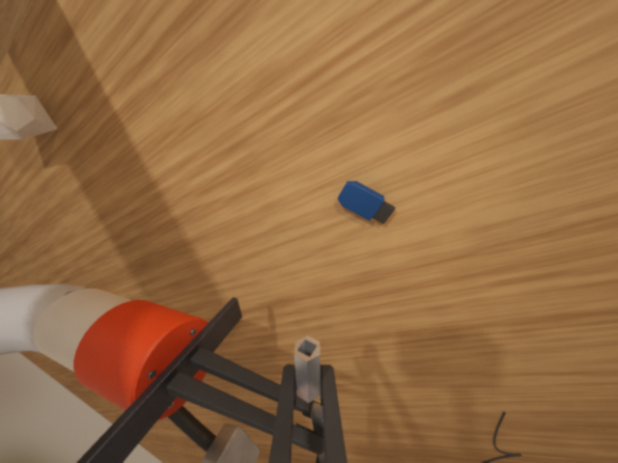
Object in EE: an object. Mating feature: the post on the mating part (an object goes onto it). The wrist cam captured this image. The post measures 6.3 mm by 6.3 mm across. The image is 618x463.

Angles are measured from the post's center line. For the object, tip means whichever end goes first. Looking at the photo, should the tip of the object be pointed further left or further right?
It should be pointed further right.

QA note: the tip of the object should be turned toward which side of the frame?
Right

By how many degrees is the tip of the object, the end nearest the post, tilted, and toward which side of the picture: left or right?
5° to the left

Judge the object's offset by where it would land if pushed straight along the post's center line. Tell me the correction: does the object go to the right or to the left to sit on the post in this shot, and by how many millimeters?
To the right, 2.8 millimeters

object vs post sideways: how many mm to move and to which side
2.8 mm, right

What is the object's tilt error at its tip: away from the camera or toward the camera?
The tip is off by 2° away from the camera.

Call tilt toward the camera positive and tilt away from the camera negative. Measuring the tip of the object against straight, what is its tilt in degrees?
-2°

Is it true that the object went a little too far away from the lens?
Yes

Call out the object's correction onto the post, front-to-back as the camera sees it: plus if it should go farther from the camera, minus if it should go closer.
-4.1 mm

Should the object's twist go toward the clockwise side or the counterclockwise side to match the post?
counterclockwise

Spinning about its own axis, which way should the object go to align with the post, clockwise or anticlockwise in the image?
It should go anticlockwise.

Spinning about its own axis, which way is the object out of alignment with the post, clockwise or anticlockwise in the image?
It's out clockwise.
